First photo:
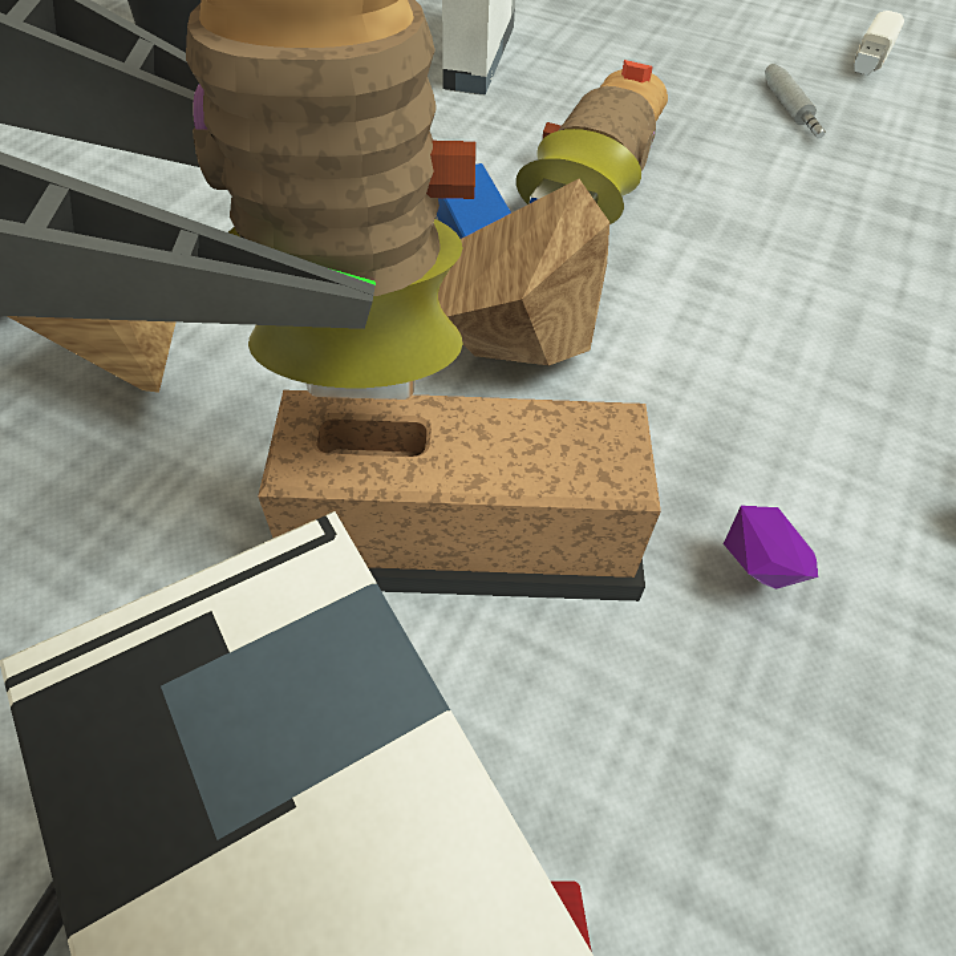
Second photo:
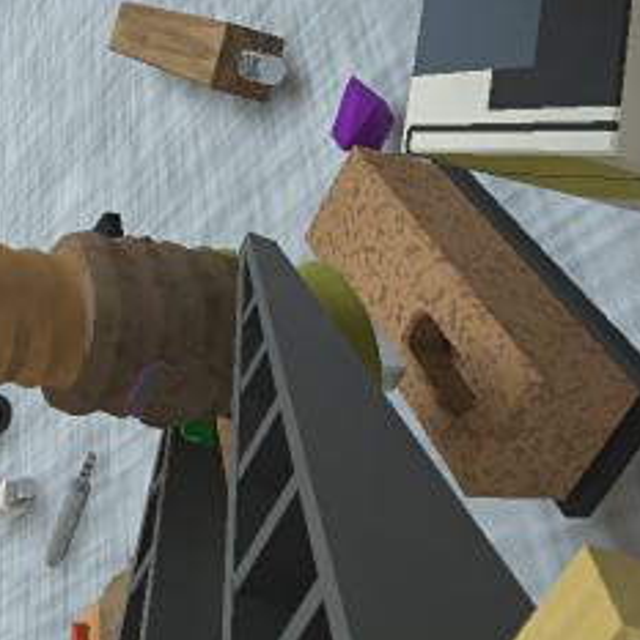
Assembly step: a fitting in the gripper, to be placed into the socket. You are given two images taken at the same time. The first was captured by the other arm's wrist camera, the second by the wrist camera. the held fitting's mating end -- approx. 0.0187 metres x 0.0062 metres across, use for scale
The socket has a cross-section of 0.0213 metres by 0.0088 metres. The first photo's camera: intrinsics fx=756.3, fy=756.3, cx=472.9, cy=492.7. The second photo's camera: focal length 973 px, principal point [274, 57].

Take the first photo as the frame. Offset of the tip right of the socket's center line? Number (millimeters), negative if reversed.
-0.5
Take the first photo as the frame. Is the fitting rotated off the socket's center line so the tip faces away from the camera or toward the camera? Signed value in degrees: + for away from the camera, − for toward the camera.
-1.3
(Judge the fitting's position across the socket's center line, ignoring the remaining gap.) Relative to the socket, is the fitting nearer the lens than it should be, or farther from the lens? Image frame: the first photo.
Nearer
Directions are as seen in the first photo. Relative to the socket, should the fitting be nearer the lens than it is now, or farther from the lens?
Farther
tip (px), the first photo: [362, 386]
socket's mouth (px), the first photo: [371, 434]
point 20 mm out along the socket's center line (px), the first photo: [362, 360]
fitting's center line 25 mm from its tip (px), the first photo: [344, 268]
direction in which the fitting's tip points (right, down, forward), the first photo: [-0.01, 0.60, 0.80]
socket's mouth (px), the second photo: [437, 363]
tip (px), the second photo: [376, 345]
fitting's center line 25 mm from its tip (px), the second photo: [257, 335]
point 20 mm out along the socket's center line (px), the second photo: [352, 353]
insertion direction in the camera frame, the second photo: [0.83, 0.24, 0.49]
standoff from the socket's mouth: 16.1 mm
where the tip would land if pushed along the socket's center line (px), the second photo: [443, 353]
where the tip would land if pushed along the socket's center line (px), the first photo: [370, 443]
